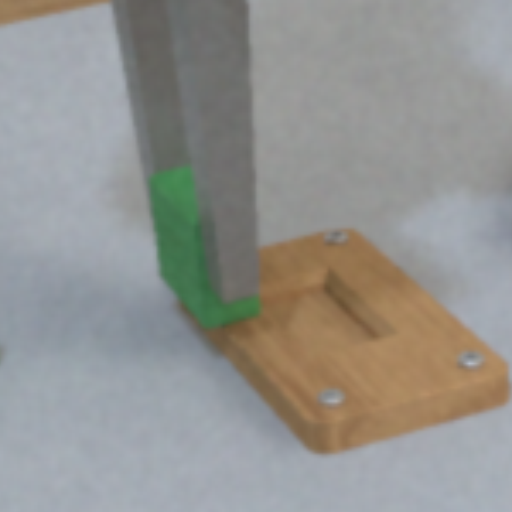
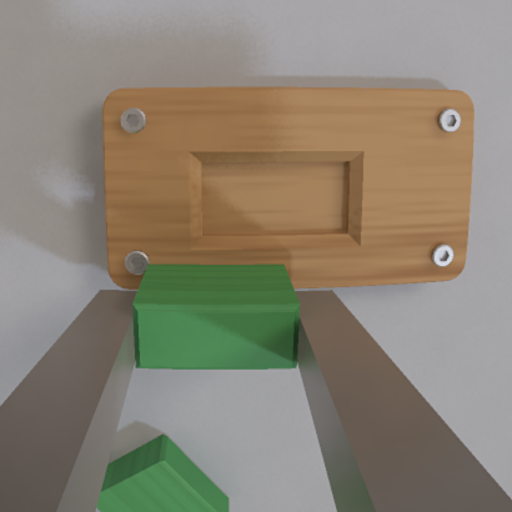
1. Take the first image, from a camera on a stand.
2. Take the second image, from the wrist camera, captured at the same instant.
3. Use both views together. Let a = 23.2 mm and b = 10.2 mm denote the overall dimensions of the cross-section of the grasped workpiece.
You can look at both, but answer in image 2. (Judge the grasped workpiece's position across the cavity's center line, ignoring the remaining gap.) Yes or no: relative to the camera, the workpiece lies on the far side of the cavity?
Yes
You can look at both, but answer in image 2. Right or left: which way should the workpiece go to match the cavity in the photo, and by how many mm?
Right, 13.4 mm
